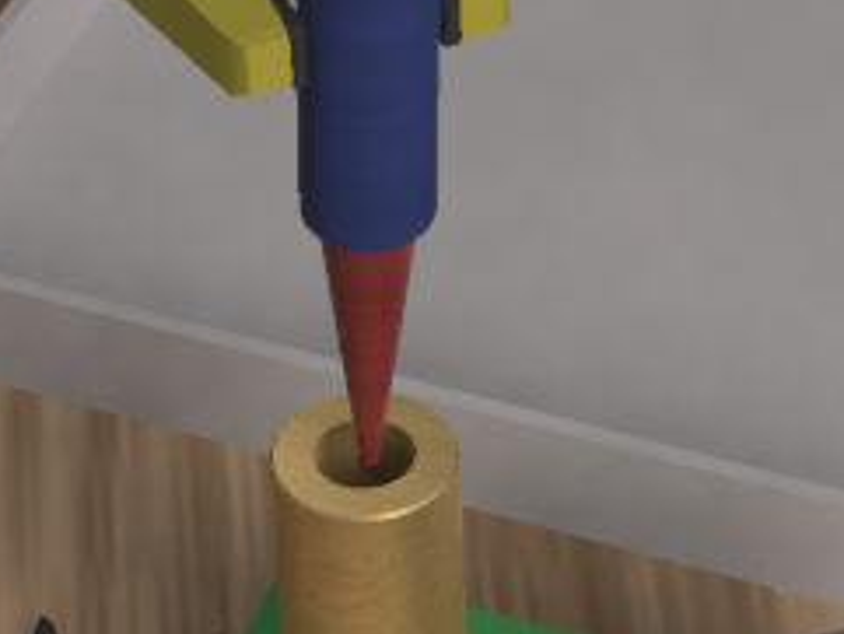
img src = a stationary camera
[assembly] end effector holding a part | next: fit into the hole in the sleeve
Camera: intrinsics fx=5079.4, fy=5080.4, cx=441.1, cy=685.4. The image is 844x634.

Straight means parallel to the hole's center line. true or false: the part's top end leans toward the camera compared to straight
true

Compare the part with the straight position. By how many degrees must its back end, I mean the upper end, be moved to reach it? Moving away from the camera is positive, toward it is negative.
+4°

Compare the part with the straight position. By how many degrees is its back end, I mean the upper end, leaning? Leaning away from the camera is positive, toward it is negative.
-4°

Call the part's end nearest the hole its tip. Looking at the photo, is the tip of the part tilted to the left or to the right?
To the left.

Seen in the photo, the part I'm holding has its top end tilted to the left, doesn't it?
No

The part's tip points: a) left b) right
a

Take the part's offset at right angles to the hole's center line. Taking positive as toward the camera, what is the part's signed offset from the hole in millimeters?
+1 mm

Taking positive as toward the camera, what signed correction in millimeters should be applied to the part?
-1 mm
